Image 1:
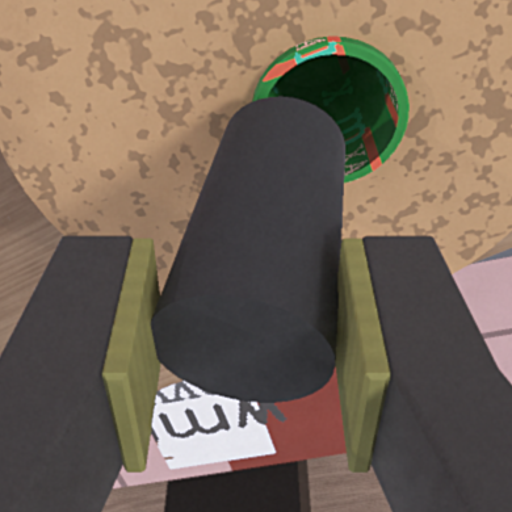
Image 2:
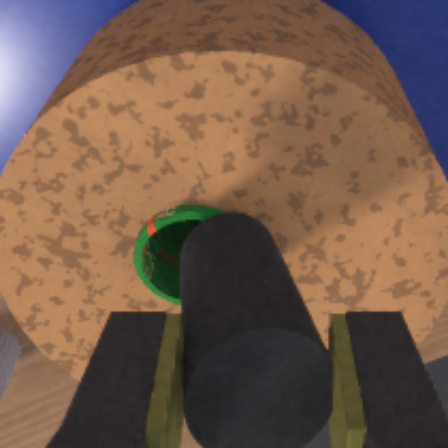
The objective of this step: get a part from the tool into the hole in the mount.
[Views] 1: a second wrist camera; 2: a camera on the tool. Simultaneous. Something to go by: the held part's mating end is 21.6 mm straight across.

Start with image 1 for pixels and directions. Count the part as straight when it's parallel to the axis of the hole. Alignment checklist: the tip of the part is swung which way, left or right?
right
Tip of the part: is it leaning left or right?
Right.
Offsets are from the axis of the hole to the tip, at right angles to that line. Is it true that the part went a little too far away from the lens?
Yes
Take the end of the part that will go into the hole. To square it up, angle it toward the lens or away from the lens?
Away from the lens
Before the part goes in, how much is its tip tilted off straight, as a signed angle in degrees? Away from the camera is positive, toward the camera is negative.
-9°
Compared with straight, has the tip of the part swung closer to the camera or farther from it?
closer
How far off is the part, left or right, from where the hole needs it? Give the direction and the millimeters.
8.1 mm left
